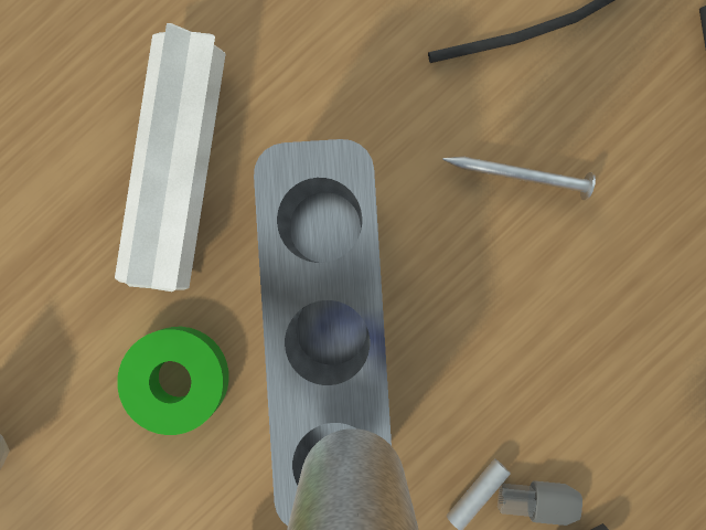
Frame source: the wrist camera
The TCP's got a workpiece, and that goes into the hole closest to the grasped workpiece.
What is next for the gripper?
Shift the workpiece 5.9 mm to the left and 10.7 mm away from the viewer. Then slide it straight in.

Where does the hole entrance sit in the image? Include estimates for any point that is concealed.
[335, 465]

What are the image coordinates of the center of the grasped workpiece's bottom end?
[352, 478]

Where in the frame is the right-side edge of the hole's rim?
[377, 467]

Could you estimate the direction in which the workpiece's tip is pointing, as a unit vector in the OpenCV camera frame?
[0.00, 0.00, 1.00]

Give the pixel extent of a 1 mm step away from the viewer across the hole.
2.8

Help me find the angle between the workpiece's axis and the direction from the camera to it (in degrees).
21°

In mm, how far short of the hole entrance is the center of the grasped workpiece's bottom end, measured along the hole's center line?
40.0 mm

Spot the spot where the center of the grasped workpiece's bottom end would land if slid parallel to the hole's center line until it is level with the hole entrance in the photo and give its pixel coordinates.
[352, 436]
